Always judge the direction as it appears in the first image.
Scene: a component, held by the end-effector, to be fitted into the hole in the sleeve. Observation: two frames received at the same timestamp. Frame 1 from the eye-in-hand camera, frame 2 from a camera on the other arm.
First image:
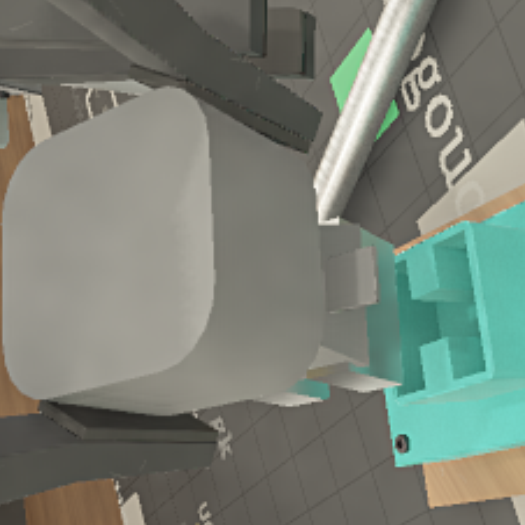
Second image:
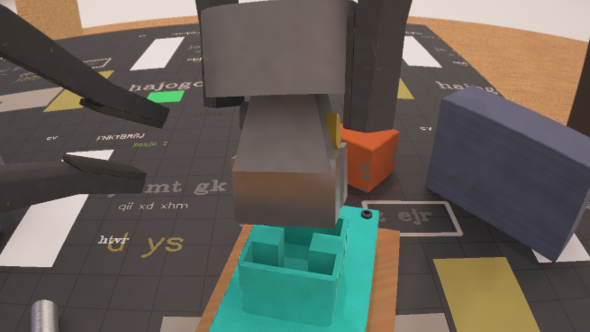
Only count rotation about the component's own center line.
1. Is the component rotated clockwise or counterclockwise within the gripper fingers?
Counterclockwise

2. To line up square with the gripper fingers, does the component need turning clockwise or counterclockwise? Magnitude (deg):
31 degrees clockwise
